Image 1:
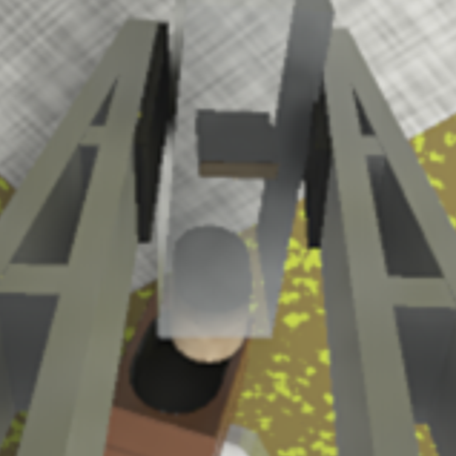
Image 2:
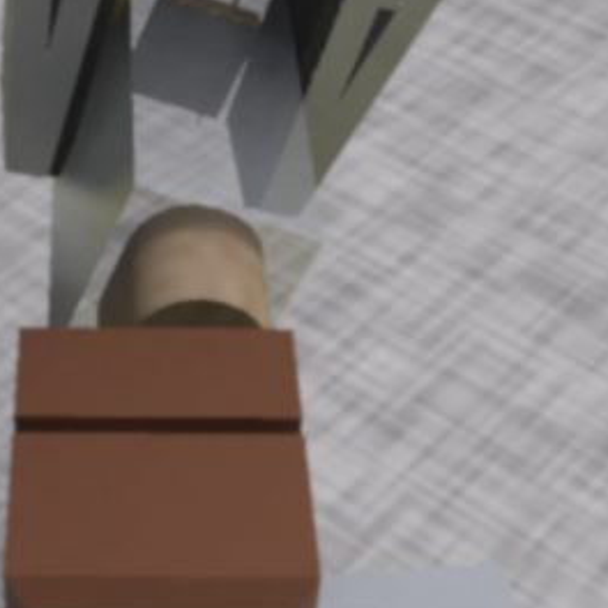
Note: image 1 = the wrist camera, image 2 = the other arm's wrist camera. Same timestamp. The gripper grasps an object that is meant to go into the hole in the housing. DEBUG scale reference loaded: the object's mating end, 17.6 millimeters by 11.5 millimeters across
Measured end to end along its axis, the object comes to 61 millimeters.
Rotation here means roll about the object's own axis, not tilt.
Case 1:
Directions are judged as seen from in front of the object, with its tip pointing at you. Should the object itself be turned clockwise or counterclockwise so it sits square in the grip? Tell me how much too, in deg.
6° counterclockwise
